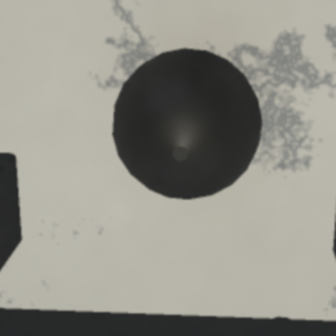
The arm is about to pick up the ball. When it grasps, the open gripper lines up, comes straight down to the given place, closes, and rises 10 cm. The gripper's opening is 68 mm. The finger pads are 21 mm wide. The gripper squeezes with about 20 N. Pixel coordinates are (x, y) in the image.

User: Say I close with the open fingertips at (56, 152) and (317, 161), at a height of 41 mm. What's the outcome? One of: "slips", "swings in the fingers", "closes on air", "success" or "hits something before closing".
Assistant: slips
